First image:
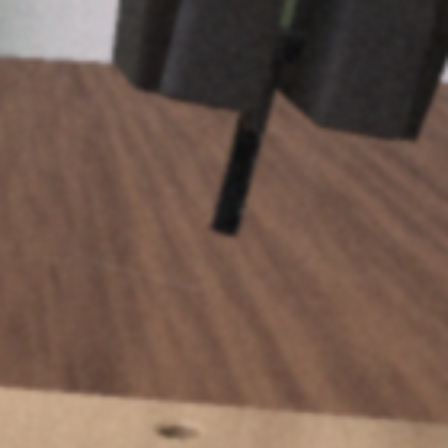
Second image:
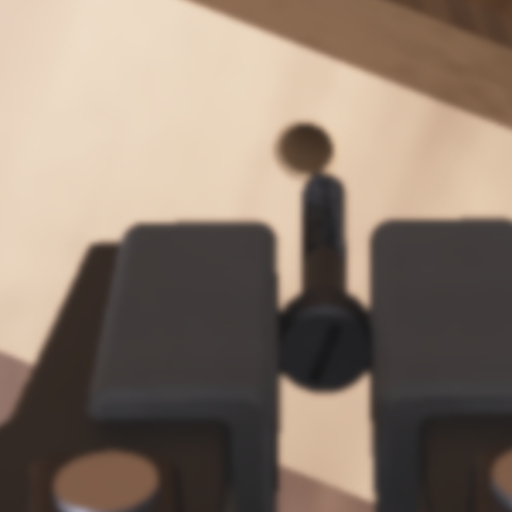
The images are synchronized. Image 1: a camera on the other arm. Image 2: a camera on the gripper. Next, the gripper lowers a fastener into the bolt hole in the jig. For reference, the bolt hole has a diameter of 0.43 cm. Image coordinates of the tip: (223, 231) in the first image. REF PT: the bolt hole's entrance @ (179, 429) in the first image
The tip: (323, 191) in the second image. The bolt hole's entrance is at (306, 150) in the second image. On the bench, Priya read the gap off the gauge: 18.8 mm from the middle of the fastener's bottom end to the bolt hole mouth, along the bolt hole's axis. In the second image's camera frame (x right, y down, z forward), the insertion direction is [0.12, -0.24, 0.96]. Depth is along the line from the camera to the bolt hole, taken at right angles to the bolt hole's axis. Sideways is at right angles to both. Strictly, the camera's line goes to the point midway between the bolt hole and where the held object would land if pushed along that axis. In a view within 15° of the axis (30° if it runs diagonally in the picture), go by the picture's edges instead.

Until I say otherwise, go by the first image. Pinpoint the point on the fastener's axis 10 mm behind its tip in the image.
(248, 134)

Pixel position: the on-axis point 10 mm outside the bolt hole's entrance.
(186, 330)

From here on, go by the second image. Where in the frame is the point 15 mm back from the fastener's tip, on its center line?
(324, 303)

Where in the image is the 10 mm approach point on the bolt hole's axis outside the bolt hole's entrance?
(284, 196)

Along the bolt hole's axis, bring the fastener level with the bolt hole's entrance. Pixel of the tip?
(360, 104)

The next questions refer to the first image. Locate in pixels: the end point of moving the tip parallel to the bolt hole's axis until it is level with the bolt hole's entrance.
(209, 413)

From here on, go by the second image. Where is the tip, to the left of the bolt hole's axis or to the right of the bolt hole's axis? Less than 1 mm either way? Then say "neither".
Right

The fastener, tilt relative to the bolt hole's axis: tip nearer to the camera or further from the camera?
Nearer

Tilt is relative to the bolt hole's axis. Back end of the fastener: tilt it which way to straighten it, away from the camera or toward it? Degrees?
Toward the camera, 2°

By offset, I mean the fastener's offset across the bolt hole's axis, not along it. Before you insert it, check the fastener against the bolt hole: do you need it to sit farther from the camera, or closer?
Farther

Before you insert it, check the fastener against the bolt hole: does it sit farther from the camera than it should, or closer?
Closer

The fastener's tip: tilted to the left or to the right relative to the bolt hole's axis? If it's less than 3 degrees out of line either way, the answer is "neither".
Left

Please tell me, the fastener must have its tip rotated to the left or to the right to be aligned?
To the right.
